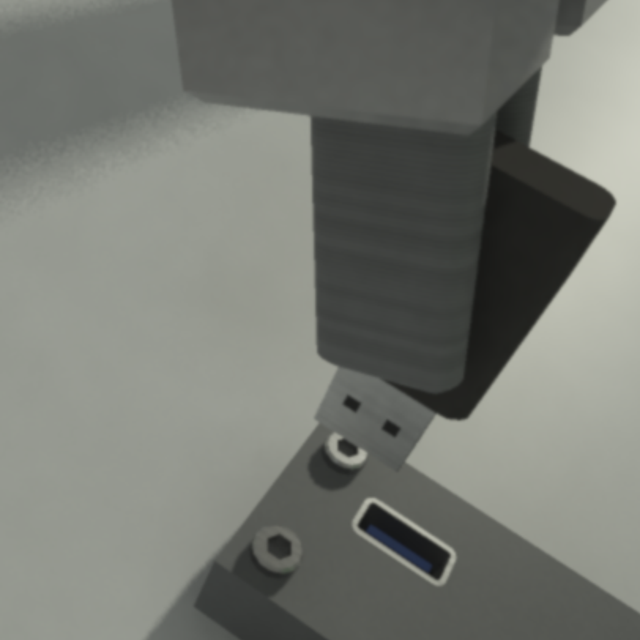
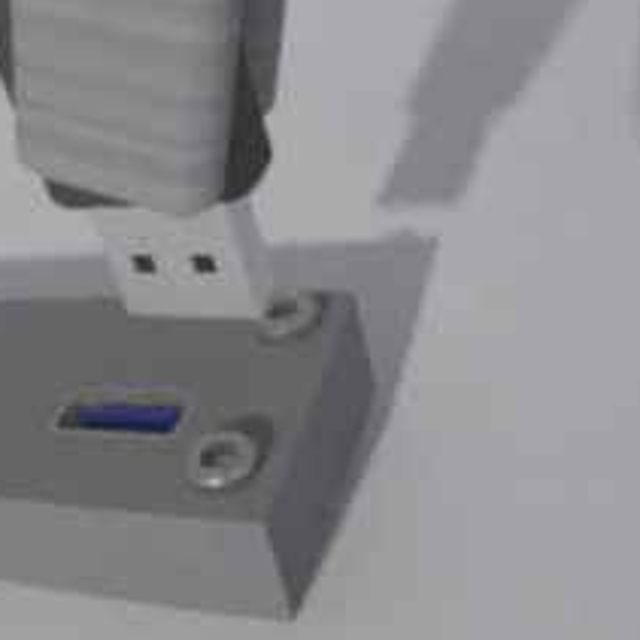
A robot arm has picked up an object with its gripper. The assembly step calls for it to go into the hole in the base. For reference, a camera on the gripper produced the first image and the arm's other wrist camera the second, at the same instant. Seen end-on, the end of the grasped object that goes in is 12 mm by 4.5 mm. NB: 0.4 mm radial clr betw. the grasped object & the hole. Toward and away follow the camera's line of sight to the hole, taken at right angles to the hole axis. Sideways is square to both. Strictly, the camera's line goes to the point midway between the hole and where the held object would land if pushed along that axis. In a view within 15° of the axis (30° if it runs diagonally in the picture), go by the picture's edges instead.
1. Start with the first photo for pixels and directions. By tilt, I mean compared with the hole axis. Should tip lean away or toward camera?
away
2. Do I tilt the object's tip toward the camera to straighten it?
No.
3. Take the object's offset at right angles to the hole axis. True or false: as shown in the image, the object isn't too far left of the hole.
False
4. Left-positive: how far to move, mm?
-12.0 mm
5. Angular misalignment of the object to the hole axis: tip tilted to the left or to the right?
right
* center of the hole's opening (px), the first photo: x=404, y=540
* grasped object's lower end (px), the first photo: x=361, y=435
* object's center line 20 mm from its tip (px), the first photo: x=430, y=314
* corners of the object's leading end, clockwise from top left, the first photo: x=328, y=399, x=410, y=451, x=397, y=474, x=312, y=419
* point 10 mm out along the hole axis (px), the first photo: x=437, y=501
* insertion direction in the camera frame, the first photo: [-0.27, 0.62, 0.74]
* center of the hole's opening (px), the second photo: x=121, y=413
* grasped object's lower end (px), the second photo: x=201, y=301
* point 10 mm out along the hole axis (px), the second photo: x=88, y=331
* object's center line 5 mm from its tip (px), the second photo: x=185, y=253
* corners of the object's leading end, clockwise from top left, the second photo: x=148, y=284, x=276, y=284, x=260, y=320, x=128, y=317
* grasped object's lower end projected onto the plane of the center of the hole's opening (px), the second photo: x=238, y=415
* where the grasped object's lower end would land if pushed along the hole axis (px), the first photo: x=327, y=491
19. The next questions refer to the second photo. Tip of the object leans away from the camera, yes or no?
Yes
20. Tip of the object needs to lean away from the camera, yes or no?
No
